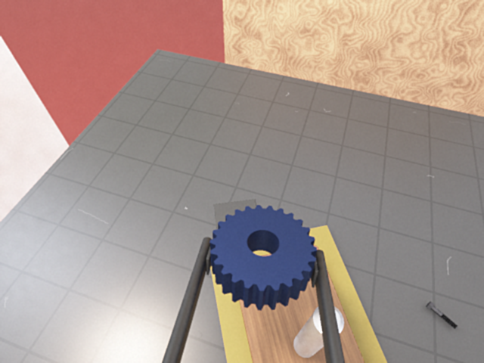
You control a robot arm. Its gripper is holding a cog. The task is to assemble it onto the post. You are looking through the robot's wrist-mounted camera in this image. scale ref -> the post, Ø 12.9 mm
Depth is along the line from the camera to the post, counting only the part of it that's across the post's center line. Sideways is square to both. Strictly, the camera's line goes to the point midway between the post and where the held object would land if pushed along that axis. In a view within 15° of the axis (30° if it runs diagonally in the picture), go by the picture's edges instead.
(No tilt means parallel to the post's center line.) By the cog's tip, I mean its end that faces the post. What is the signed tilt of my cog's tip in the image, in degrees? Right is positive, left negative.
6°
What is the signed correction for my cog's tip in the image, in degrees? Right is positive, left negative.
-6°
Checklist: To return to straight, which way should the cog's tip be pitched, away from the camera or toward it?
The tip should be pitched 11° away from the camera.
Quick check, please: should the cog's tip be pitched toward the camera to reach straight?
No
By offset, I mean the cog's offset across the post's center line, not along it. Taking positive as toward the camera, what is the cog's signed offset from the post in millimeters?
-5.3 mm
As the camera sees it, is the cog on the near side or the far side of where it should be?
the far side
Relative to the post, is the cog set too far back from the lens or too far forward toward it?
Too far back from the lens, 5.3 mm.
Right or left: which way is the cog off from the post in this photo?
It's off to the left.
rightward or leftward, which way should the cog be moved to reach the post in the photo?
rightward
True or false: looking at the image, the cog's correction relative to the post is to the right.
True
